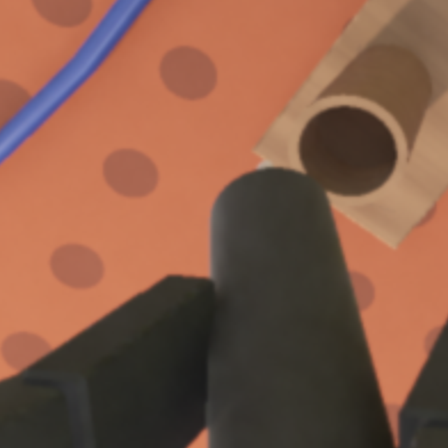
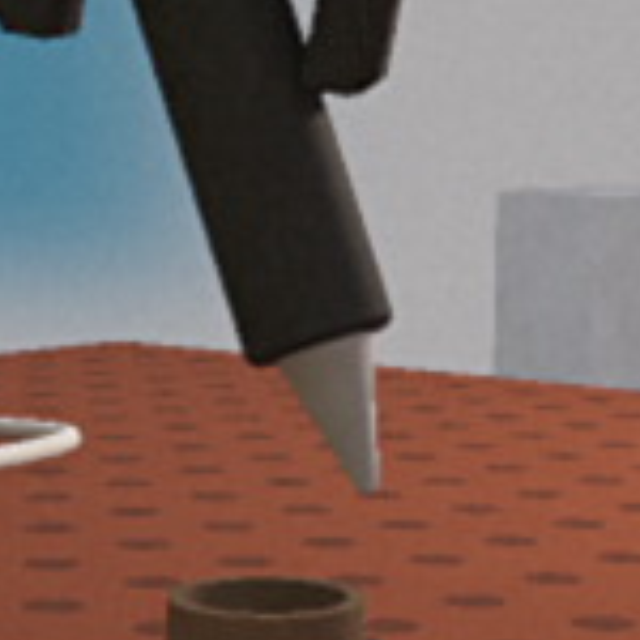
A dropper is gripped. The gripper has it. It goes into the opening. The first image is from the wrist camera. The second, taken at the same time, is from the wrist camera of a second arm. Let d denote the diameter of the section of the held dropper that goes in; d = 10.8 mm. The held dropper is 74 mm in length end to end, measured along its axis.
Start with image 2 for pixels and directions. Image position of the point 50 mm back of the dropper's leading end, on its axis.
[225, 44]

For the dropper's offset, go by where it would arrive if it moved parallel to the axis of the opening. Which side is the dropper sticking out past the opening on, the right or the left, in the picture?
right

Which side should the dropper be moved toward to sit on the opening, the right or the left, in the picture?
left

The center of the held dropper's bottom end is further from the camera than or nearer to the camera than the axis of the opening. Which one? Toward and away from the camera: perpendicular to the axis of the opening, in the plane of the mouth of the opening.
nearer

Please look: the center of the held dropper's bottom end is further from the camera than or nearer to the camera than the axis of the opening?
nearer

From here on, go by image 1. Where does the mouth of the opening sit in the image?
[348, 152]

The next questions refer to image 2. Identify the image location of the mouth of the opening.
[265, 595]

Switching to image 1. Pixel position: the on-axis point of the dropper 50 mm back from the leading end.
[292, 371]

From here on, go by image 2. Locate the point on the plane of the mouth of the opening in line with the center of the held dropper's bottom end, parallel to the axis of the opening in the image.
[367, 601]

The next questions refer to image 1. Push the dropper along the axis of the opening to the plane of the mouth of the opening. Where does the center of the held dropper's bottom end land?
[286, 143]

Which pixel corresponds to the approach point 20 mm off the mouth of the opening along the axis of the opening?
[322, 193]

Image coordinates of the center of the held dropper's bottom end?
[265, 166]

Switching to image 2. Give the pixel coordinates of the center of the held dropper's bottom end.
[368, 491]

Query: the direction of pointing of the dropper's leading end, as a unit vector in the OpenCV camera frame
[0.30, 0.95, -0.09]

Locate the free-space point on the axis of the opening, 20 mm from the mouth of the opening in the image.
[267, 409]

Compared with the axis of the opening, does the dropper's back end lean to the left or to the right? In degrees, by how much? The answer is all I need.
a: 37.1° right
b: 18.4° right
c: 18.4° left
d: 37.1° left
c

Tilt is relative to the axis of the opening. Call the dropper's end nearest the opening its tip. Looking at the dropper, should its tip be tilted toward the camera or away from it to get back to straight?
away

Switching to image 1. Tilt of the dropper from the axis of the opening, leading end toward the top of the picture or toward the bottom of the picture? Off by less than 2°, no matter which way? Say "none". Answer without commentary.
up

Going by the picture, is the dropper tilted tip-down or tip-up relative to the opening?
tip-up
